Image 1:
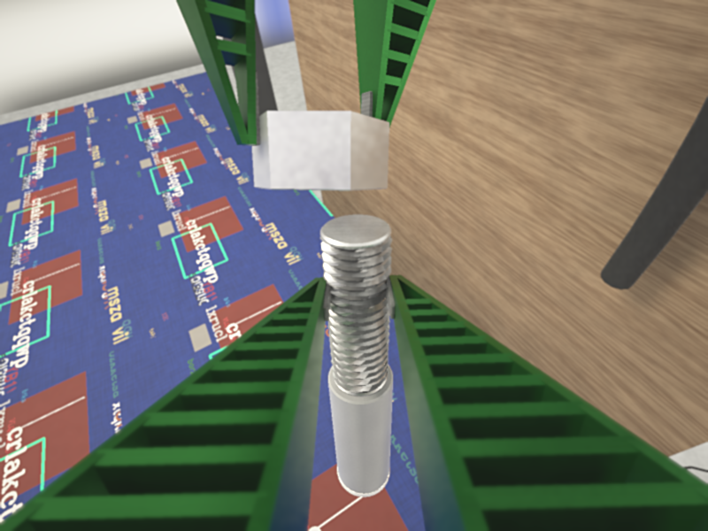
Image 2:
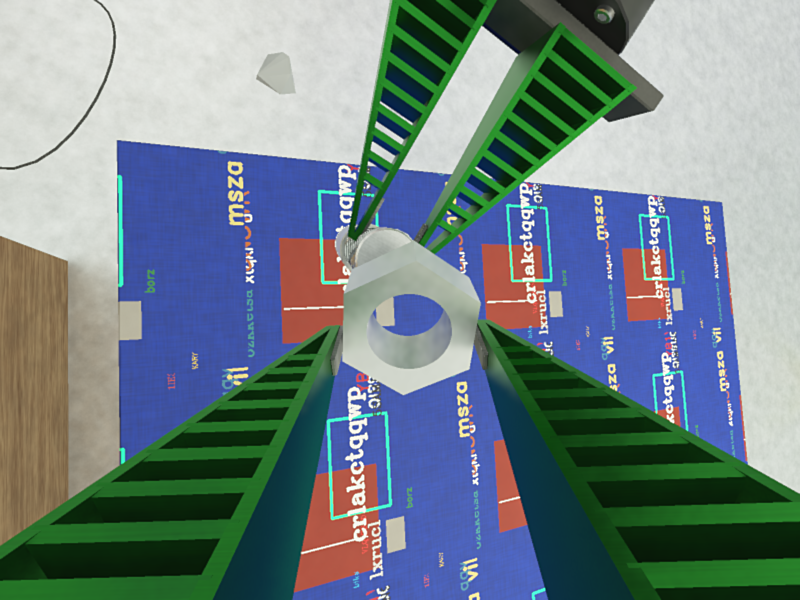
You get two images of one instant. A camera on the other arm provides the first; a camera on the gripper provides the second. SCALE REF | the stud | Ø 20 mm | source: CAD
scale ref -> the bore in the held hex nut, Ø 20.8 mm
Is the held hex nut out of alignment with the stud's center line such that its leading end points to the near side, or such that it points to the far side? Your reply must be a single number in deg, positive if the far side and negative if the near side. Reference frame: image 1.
-17
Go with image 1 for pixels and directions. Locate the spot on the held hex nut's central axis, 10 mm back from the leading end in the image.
(319, 150)
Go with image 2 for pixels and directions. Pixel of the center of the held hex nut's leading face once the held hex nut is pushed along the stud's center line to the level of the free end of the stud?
(401, 298)
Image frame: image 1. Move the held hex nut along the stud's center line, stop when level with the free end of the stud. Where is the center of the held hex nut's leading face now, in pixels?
(322, 217)
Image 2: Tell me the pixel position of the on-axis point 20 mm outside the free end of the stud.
(400, 267)
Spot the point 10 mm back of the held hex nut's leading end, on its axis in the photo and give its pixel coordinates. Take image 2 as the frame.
(408, 320)
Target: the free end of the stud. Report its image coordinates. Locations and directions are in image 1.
(355, 227)
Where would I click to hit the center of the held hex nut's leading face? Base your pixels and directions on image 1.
(320, 188)
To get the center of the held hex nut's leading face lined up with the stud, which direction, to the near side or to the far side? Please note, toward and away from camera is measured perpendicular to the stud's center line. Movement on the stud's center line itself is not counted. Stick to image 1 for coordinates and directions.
Near side
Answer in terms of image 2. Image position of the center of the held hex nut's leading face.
(407, 303)
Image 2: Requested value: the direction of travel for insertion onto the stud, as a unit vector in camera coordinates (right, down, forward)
[-0.19, -0.18, 0.97]
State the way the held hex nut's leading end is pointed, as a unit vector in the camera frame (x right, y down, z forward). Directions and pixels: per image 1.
[-0.01, 0.97, 0.25]
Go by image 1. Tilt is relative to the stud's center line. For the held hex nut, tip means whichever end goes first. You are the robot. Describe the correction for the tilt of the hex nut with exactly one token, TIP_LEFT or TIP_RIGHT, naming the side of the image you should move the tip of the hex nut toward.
TIP_RIGHT
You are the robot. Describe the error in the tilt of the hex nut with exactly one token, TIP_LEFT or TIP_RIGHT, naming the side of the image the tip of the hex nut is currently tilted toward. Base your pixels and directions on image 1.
TIP_LEFT
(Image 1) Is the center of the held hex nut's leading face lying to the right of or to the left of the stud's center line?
Left
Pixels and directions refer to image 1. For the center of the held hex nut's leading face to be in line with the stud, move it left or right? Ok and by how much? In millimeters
Right, 9 mm
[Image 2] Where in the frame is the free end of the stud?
(387, 260)
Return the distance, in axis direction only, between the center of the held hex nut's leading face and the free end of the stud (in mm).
9 mm
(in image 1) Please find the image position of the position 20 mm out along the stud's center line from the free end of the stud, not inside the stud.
(353, 152)
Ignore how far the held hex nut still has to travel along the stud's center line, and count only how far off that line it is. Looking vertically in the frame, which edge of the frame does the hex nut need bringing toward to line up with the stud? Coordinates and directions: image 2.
The top edge
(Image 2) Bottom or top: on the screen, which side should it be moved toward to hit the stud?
top
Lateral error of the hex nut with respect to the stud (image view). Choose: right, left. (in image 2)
Right
